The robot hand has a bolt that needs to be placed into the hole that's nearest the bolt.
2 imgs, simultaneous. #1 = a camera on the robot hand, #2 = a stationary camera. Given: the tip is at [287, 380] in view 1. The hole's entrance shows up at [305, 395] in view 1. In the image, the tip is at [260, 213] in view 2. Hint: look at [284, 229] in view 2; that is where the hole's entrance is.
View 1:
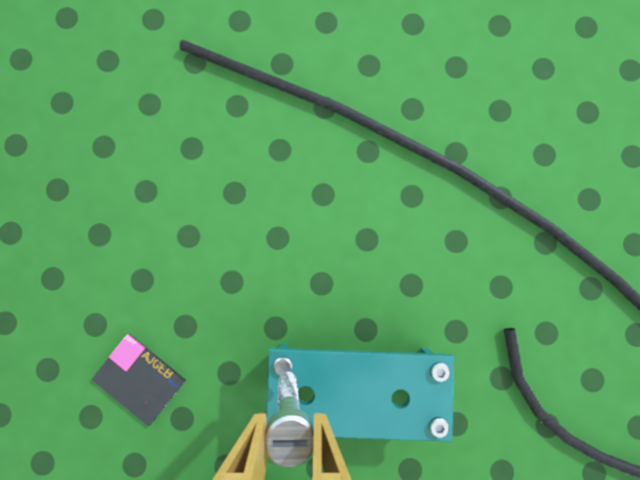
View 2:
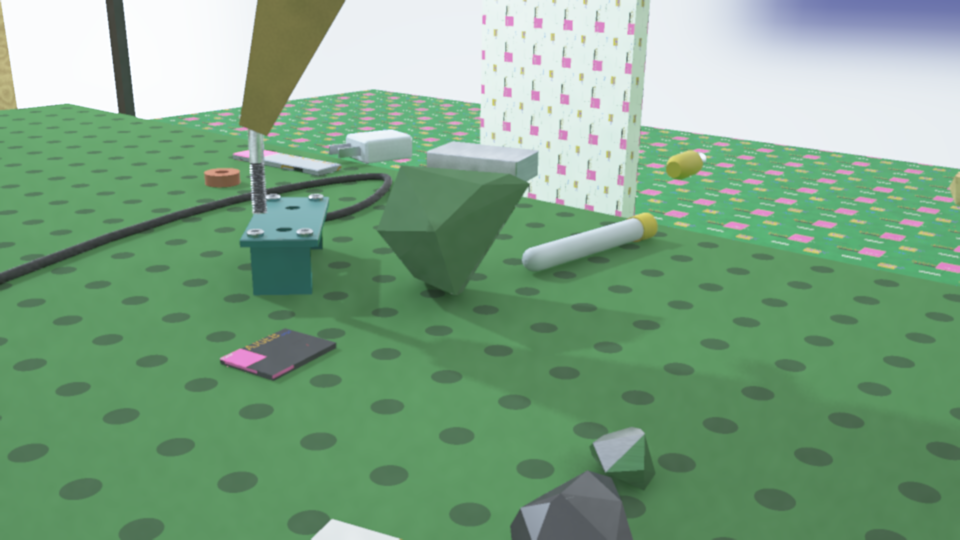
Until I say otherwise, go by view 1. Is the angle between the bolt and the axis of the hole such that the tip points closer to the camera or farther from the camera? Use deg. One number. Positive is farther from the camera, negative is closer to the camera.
1.3

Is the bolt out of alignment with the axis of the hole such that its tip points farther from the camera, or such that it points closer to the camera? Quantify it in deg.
1.3° farther

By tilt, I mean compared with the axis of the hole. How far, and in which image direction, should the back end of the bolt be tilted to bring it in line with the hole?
6.2° to the left

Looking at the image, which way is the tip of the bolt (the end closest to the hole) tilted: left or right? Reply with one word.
left

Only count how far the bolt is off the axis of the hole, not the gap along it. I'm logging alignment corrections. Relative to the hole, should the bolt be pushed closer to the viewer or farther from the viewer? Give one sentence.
It should be pushed farther from the viewer.

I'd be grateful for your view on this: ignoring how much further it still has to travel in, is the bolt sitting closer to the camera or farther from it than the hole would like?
closer

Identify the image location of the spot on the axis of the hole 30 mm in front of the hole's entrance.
[300, 440]

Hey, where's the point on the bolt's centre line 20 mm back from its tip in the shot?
[288, 406]

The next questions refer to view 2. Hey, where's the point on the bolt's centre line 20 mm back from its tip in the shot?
[257, 162]

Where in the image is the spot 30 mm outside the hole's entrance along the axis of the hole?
[280, 157]

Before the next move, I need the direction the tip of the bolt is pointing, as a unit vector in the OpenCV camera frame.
[0.00, 0.97, 0.23]

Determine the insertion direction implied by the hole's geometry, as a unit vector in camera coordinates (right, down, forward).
[-0.01, 0.94, 0.33]

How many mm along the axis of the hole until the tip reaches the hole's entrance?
8.7 mm

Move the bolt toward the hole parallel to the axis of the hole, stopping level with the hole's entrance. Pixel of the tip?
[261, 234]

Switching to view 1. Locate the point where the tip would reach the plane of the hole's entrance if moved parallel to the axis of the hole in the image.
[289, 371]

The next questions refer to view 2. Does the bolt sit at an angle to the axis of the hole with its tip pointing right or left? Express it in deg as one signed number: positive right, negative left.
-0.5
